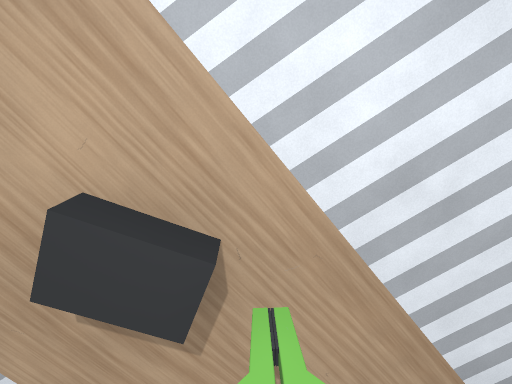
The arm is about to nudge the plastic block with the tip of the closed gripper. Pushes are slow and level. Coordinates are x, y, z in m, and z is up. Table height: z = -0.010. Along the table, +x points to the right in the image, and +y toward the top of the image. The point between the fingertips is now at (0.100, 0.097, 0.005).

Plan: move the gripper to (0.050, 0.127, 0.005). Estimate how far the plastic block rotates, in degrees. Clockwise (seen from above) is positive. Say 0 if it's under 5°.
-17

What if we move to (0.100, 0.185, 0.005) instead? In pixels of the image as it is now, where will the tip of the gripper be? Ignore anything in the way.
(274, 132)

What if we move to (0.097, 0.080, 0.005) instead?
(265, 343)

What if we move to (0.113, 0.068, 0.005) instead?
(294, 361)

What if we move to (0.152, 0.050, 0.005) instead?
(364, 383)
